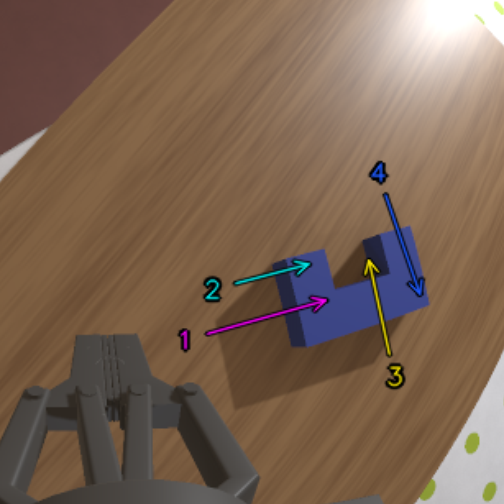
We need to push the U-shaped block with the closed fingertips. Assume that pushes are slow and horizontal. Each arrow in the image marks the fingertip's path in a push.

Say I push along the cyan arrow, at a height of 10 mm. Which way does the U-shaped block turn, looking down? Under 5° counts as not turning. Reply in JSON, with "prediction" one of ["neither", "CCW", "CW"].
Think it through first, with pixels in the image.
The push goes from [235, 283] to [308, 264].
In the image, it goes mostly right.
The center of mass is at [356, 290].
The push's line passes above the center of mass.
Pushing right, above the center of mass, turns it clockwise.
Answer: {"prediction": "CW"}
